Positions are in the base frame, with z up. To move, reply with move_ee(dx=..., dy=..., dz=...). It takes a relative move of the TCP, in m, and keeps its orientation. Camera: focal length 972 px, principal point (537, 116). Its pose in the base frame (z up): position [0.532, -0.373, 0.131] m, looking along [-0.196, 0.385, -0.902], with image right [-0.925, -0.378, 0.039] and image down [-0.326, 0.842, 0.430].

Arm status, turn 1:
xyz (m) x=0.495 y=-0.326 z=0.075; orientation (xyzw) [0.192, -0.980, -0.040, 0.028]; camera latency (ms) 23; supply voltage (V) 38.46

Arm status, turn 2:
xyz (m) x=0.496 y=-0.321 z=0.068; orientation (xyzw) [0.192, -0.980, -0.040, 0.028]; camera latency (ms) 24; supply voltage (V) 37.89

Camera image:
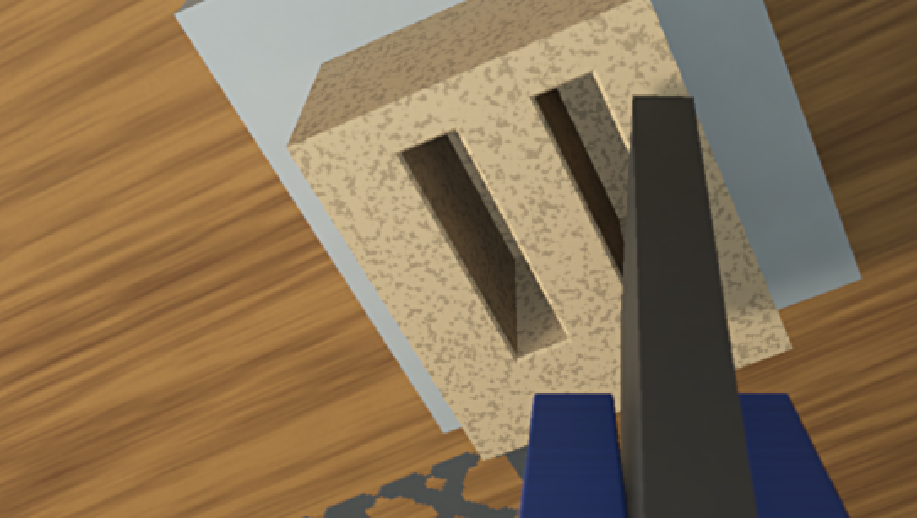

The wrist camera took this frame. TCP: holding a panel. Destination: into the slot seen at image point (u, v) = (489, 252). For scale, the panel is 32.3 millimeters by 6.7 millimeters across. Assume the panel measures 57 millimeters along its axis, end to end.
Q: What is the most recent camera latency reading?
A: 24 ms
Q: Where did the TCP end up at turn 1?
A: x=0.495 y=-0.326 z=0.075
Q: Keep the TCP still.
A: move_ee(dx=0.000, dy=0.000, dz=0.000)
